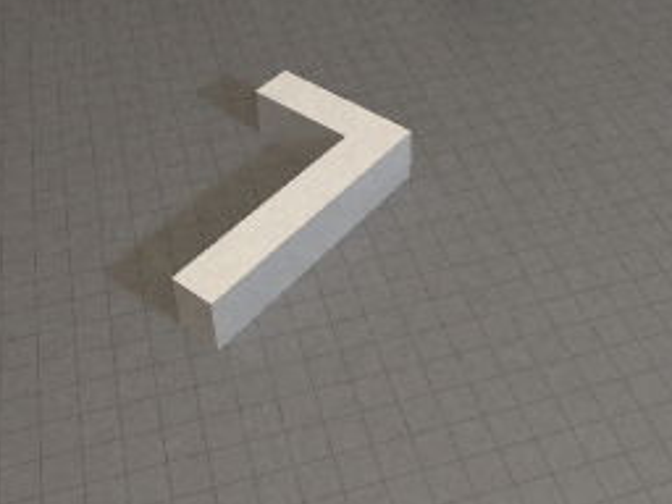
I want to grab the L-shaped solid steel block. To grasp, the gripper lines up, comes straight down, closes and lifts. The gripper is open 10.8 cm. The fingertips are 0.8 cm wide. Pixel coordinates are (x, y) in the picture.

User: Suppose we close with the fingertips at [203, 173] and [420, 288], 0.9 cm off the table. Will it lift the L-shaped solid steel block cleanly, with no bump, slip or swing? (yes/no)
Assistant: yes
